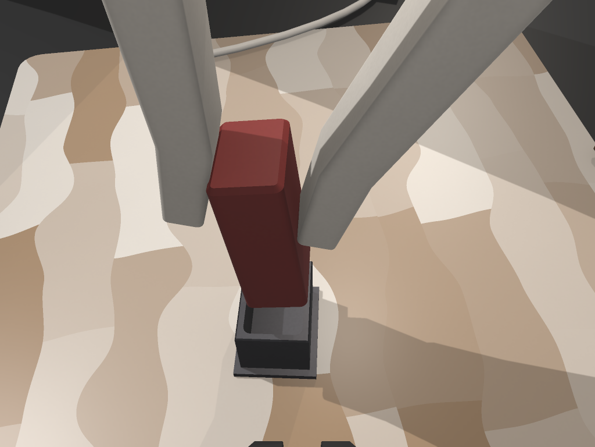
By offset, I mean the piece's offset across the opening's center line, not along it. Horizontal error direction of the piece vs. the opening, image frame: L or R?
R
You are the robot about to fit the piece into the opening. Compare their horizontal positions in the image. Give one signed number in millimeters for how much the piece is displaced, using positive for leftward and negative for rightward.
-2.0 mm
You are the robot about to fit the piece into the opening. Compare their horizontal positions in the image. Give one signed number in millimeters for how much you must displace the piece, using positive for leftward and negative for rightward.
+2.0 mm
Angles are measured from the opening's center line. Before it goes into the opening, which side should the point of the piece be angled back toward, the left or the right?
It should be angled back toward the left.
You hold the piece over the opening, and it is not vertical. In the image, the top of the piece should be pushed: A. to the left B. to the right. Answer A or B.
B
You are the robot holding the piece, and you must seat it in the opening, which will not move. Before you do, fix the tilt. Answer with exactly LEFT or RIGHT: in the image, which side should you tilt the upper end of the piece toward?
RIGHT
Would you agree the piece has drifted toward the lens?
No
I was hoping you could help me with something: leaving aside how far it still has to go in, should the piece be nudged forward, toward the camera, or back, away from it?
forward
